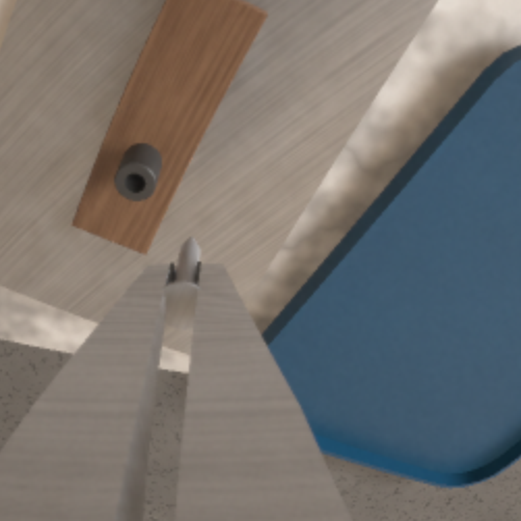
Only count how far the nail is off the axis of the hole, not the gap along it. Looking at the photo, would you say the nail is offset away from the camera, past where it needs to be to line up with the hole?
Yes

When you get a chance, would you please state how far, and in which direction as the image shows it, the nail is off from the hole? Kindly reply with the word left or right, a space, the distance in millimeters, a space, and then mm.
right 19.6 mm

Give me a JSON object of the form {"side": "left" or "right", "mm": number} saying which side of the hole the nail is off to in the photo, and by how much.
{"side": "right", "mm": 19.6}

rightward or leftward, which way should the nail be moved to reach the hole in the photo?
leftward

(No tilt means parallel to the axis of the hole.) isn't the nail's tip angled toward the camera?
no

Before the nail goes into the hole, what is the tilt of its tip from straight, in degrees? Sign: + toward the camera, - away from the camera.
-8°
